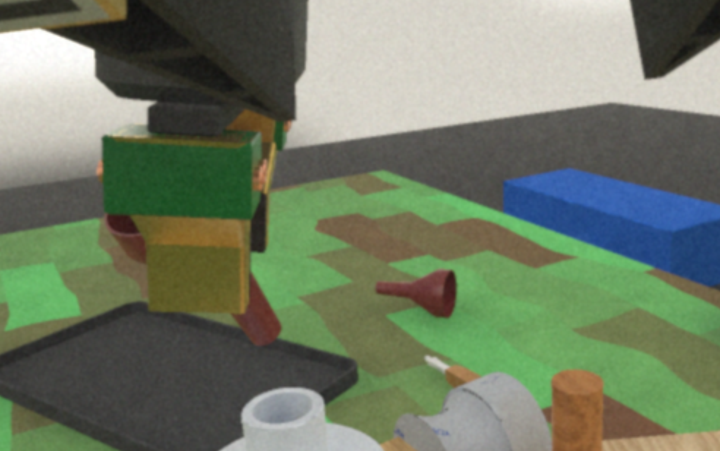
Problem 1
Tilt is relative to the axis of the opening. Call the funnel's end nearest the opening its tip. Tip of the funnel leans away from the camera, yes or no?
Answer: Yes

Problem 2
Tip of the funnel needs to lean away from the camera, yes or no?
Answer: No

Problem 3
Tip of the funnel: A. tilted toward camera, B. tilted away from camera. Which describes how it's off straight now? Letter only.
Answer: B

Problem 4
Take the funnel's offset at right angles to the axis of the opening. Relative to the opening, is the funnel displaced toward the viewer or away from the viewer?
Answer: Away from the viewer

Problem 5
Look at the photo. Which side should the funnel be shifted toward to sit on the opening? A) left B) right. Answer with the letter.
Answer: B

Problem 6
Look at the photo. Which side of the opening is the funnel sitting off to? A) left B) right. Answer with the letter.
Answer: A

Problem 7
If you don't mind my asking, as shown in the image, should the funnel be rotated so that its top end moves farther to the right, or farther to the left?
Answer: Its top end should move 20° farther to the right.
